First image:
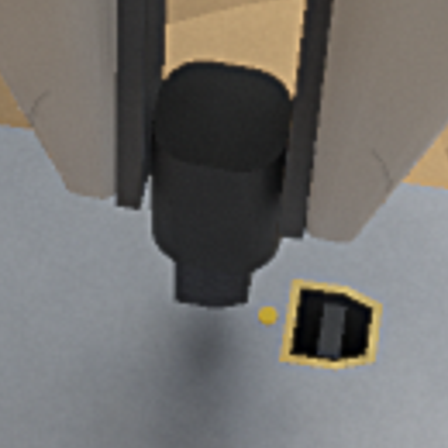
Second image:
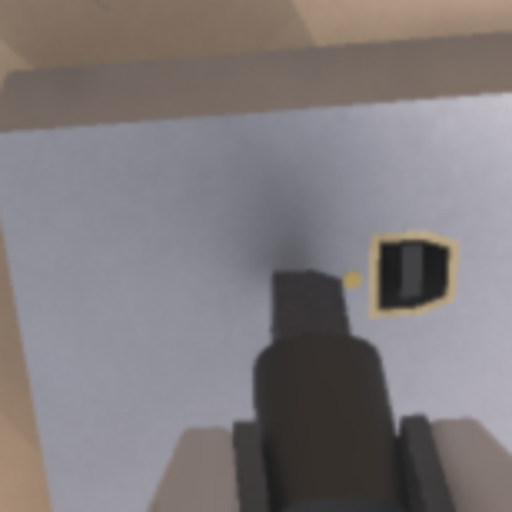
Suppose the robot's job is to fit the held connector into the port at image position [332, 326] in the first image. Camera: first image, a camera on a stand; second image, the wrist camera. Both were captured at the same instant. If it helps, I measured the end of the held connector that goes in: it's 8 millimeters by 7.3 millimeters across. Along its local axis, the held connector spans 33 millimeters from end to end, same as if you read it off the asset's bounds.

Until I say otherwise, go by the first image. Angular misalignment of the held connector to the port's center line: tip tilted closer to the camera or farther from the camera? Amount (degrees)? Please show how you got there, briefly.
If it were straight, the held connector would be seen about 35° from end-on
It's seen about 25° from end-on
Its rear end leans 35 - 25 = 10° closer to the camera, so its tip points farther from the camera
Answer: 10° farther
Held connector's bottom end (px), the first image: (216, 273)
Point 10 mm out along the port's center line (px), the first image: (341, 271)
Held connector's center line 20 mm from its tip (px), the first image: (220, 183)
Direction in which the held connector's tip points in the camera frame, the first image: [0.03, 0.34, 0.94]
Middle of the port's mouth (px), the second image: (413, 274)
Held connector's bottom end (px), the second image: (305, 299)
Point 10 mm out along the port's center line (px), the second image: (430, 318)
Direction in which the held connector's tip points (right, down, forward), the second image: [-0.01, -0.71, 0.71]
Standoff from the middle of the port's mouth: 5.3 mm
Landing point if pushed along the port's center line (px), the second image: (300, 276)
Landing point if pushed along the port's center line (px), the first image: (214, 302)
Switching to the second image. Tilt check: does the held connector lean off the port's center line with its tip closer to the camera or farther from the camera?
Closer
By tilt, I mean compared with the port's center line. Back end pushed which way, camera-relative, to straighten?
Toward the camera.
